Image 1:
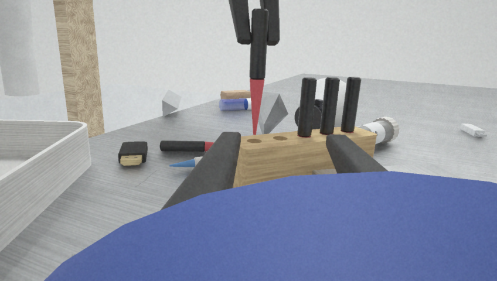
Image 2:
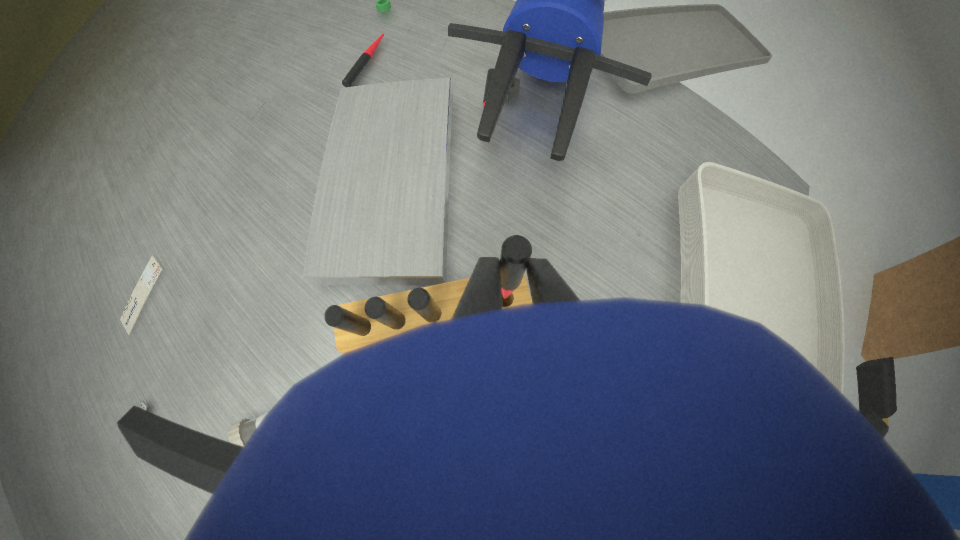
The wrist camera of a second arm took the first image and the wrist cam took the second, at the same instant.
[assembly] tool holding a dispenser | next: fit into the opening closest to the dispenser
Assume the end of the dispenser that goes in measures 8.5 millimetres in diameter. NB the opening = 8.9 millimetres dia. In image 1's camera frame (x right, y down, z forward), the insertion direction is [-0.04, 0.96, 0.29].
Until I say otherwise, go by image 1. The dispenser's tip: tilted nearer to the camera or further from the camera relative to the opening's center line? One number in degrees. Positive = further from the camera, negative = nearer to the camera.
0
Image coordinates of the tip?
(254, 134)
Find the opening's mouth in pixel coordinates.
(254, 140)
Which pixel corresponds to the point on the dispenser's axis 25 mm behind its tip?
(256, 91)
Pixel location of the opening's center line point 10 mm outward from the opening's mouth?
(255, 124)
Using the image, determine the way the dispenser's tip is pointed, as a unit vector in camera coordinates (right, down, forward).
[-0.04, 0.96, 0.29]
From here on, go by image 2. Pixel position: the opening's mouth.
(504, 298)
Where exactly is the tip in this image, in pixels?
(505, 296)
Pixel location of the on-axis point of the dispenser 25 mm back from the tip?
(508, 284)
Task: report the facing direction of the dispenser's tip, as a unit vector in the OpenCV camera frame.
[0.03, 0.28, 0.96]
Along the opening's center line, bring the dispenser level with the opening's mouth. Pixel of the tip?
(504, 298)
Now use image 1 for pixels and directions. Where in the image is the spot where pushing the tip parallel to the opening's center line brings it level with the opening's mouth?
(254, 140)
